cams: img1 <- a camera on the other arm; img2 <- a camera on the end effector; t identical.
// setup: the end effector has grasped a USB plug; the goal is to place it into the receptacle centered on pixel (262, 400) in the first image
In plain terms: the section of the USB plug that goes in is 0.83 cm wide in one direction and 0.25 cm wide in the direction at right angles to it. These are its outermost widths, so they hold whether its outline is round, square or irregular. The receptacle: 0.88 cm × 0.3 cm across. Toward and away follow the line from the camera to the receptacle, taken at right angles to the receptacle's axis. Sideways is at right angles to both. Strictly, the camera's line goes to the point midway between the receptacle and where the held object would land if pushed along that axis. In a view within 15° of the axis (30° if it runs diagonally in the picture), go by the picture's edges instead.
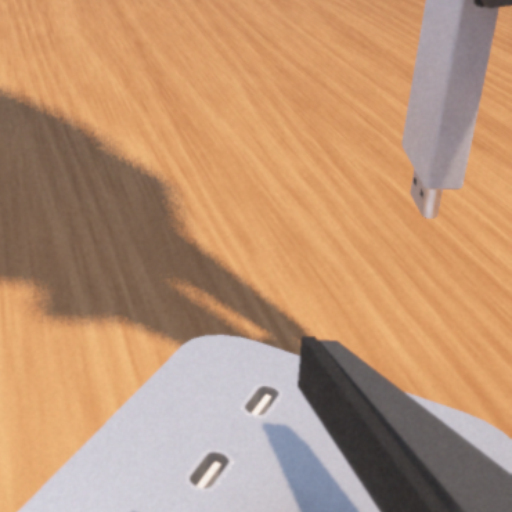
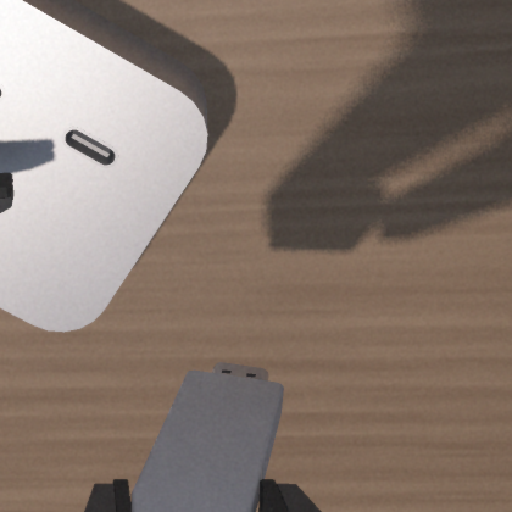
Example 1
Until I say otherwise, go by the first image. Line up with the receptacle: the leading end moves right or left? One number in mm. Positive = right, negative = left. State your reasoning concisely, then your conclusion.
Leading end at (423, 205), receptacle at (262, 400)
Gap along the axis ≈ 23.1 mm
Pushed straight in, it lands at (394, 334)
Its miss has a component of 116.6 px right
Scale that way ≈ 6.94 px/mm
Offset = 116.6 / 6.94 = 16.8 mm
=> -16.8
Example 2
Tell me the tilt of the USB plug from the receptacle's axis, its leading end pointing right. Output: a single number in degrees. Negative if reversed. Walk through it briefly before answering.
Leading end at (423, 205)
30 mm back along its center line: (455, 31)
If it were straight, that would be at (464, 20)
The difference has a component of 8.2 px left
At about 7.43 px/mm, that's 8.2 / 7.43 = 1.1 mm
Its tail end leans asin(1.1 / 30) = 2° that way, so its leading end points right
=> +2
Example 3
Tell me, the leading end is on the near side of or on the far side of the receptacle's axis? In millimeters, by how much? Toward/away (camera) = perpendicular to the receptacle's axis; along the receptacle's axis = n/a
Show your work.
The first image: leading end at (423, 205), receptacle at (262, 400)
The second image: leading end at (241, 371), receptacle at (90, 147)
Let g be the gap along the axis, d the offset away from the first image's camera, and s the offset to the right in the first image
s ≈ 16.8 mm
In the first image it looks 35.6 mm out along the axis: 0.86 g + 0.5 d - 0.03 s = 35.6
In the second image it looks 29.9 mm across the axis (right is positive): 0.99 d - 0.12 s = 29.9
Solving: g = 23.2 mm, d = 32.2 mm
=> 32.2 mm to the far side
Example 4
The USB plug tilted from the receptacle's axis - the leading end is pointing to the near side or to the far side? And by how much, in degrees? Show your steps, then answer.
If it were straight, the USB plug would be seen about 71° from end-on
It's seen about 59° from end-on
Its tail end leans 71 - 59 = 12° to the near side, so its leading end points to the far side
=> 12° to the far side
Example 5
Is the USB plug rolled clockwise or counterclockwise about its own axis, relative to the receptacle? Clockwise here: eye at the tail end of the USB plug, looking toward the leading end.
counterclockwise
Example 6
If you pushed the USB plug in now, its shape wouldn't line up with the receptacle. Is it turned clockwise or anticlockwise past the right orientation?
It's turned anticlockwise past it.
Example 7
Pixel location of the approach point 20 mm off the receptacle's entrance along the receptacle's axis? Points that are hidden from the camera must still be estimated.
(284, 275)
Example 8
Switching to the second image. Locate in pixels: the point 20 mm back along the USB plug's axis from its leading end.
(219, 433)
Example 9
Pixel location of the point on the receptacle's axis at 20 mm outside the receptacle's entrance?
(78, 195)
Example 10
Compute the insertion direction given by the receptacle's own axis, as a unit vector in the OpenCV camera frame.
[0.10, -0.43, 0.90]
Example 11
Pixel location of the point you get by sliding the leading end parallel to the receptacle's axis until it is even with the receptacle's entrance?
(236, 300)
